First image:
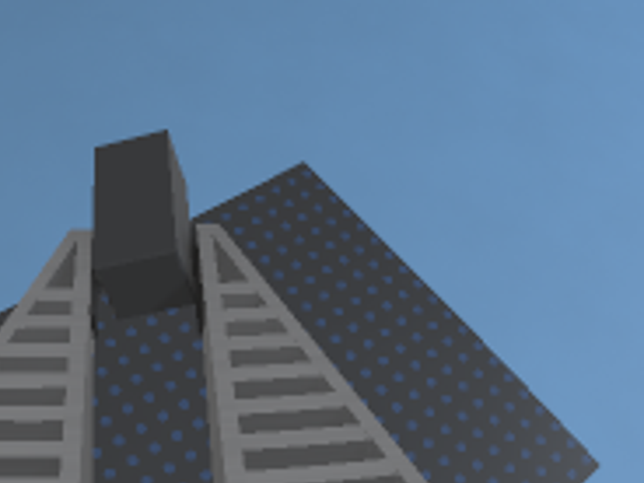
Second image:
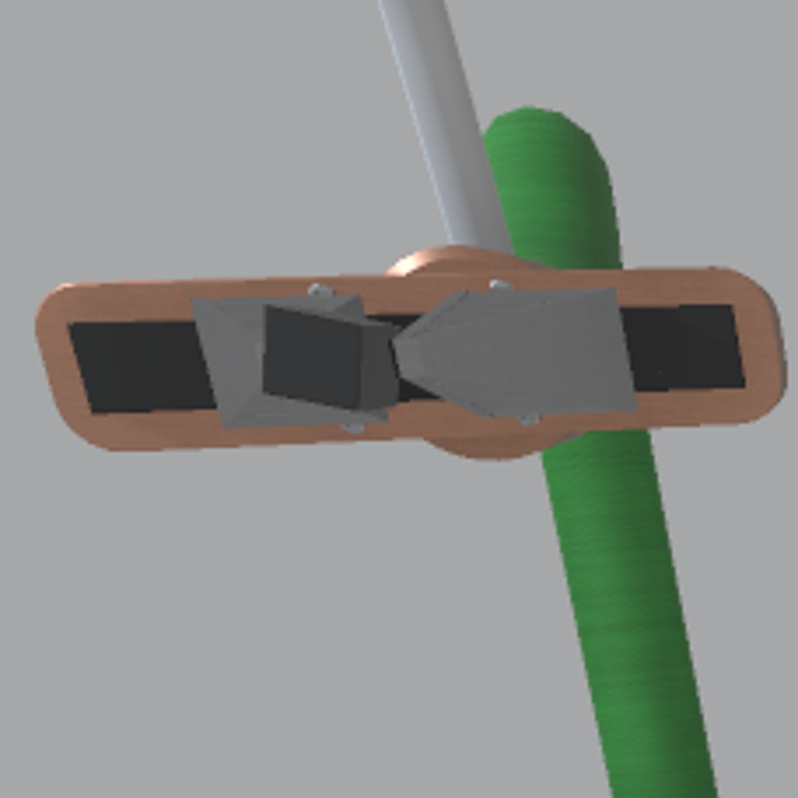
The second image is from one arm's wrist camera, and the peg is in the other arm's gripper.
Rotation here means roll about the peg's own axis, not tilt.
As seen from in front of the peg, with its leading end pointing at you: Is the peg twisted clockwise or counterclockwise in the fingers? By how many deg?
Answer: Clockwise, 15°

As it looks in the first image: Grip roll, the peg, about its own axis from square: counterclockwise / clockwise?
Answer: Counterclockwise

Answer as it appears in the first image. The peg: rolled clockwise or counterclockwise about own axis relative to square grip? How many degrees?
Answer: Counterclockwise, 15°

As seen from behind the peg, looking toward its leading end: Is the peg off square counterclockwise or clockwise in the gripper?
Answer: Counterclockwise

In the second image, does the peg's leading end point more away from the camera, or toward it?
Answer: Toward
